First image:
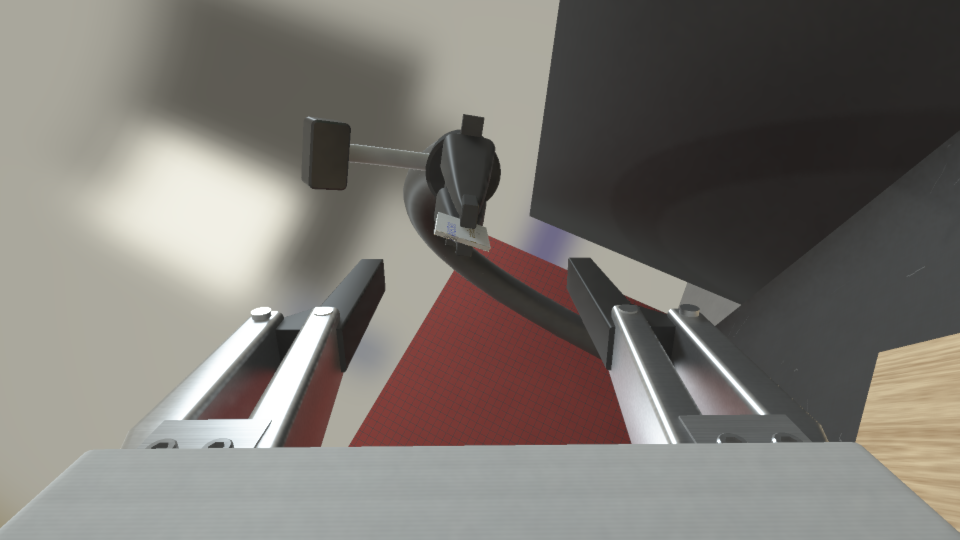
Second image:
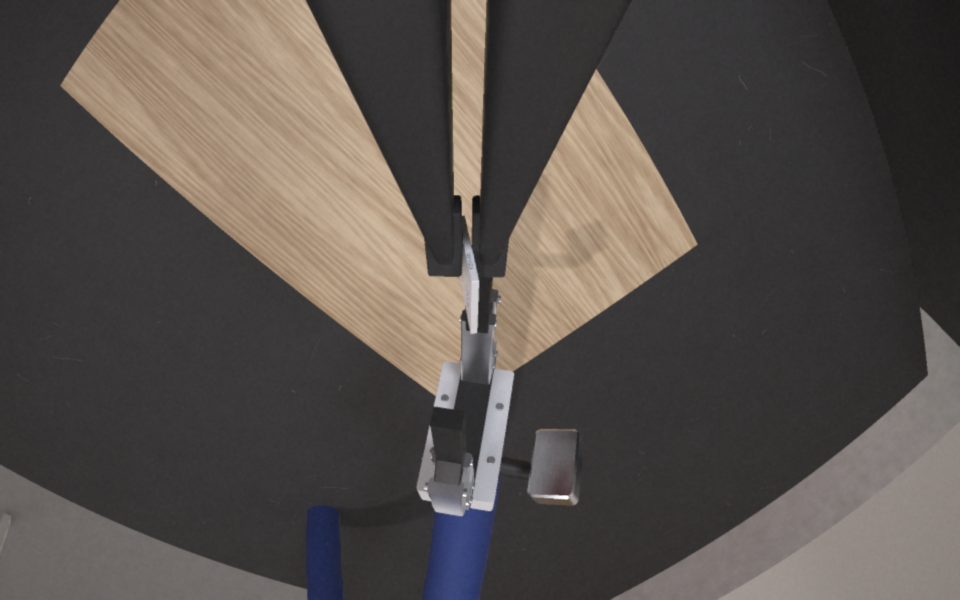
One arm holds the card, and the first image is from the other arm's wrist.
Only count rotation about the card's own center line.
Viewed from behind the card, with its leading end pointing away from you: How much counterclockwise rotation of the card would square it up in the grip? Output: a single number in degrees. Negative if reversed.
-10
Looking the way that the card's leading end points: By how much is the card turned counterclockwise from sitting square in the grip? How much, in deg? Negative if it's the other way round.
10
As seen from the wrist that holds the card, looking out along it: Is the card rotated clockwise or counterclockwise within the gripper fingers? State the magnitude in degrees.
10° counterclockwise
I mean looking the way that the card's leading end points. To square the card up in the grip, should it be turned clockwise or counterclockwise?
clockwise
